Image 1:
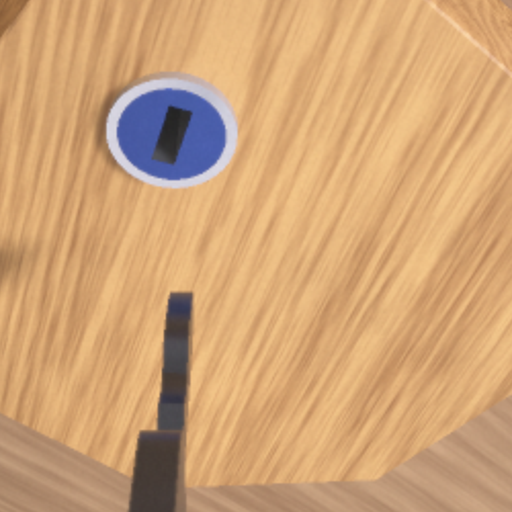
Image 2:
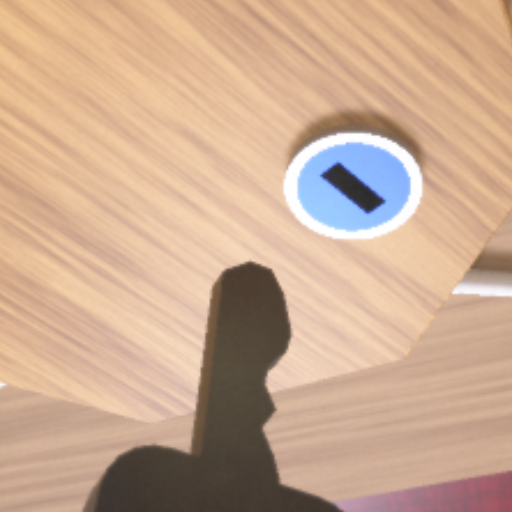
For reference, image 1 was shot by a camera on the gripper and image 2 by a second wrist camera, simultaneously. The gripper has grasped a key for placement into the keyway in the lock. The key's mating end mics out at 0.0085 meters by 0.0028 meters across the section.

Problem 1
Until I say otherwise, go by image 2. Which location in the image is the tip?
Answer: [255, 273]

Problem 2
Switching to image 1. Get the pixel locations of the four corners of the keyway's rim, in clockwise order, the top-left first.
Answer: [169, 105], [193, 111], [174, 165], [151, 158]

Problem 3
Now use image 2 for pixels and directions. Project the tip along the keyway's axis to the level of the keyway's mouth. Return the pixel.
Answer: [264, 166]

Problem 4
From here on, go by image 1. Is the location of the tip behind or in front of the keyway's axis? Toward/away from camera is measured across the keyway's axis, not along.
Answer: Behind

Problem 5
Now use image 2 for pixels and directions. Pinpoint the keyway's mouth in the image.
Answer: [353, 188]

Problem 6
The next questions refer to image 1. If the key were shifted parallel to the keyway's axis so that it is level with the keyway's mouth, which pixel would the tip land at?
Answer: [190, 204]

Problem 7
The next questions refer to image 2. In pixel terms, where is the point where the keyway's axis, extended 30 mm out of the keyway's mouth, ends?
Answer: [359, 374]

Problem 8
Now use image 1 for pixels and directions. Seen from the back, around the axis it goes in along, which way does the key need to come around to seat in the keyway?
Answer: Clockwise

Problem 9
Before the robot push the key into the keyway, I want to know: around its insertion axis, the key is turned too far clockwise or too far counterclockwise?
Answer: Too far counterclockwise

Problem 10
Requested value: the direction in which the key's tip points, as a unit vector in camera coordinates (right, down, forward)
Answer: [0.01, -0.59, 0.81]

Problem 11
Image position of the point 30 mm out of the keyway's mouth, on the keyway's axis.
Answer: [152, 294]

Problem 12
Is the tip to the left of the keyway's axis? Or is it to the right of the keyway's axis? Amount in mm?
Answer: 3.4 mm right

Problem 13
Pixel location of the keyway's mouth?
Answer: [171, 135]

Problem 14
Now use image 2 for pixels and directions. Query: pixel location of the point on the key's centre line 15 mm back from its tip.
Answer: [246, 381]

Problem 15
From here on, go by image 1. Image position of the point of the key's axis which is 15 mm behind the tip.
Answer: [174, 395]

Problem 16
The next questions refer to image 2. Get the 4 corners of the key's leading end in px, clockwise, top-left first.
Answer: [250, 260], [271, 269], [260, 285], [239, 277]

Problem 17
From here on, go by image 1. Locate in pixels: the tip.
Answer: [182, 299]
